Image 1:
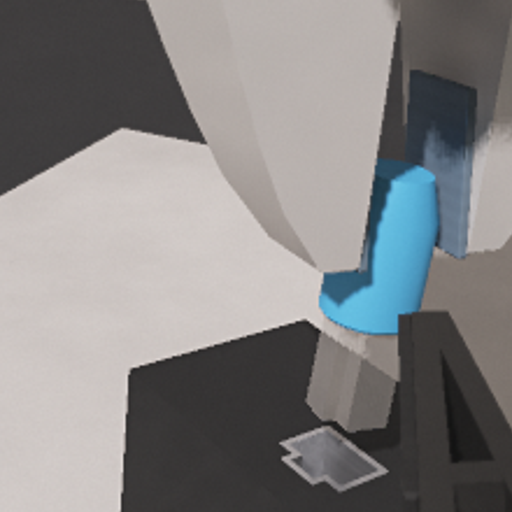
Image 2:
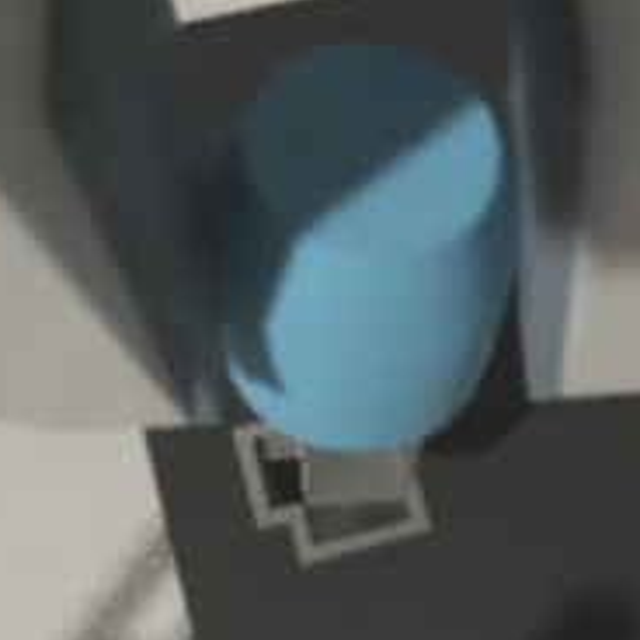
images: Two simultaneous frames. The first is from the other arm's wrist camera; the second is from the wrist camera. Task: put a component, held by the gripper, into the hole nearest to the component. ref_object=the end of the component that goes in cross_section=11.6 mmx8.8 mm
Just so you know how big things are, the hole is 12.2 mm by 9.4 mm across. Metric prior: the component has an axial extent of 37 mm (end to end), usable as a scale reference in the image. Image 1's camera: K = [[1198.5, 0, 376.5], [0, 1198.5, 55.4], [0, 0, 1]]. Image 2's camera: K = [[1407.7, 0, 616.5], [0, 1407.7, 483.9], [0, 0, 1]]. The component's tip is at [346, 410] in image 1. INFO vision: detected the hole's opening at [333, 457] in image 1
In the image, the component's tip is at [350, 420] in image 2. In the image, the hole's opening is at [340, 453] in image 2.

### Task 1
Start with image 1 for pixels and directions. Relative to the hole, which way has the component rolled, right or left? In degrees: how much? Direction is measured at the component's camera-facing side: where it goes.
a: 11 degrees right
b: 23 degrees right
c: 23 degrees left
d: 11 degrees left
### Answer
d

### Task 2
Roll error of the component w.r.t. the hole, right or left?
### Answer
left

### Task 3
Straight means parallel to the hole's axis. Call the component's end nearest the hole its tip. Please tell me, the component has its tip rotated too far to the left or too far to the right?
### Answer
Too far to the left.

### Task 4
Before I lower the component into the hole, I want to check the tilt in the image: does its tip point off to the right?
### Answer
No

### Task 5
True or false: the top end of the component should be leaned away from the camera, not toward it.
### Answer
False

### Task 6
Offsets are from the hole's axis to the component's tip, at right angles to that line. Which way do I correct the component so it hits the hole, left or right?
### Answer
left

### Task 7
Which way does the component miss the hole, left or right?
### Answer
right

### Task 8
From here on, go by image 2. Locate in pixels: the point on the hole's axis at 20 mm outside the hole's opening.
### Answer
[308, 354]

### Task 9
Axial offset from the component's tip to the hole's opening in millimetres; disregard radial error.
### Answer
7.5 mm

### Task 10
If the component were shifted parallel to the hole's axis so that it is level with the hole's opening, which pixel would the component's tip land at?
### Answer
[359, 452]

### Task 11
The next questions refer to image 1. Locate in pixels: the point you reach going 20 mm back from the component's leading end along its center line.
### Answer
[374, 282]

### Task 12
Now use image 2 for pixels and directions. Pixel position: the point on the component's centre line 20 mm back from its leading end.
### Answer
[360, 303]

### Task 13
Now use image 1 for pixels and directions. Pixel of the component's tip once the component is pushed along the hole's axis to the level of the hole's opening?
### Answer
[341, 455]

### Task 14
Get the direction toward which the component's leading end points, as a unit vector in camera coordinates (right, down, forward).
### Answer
[-0.20, 0.96, 0.19]

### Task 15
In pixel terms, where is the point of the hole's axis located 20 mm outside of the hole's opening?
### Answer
[346, 332]

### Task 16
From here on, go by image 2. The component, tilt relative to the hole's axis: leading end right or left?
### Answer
left

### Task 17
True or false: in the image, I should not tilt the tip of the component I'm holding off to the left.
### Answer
True
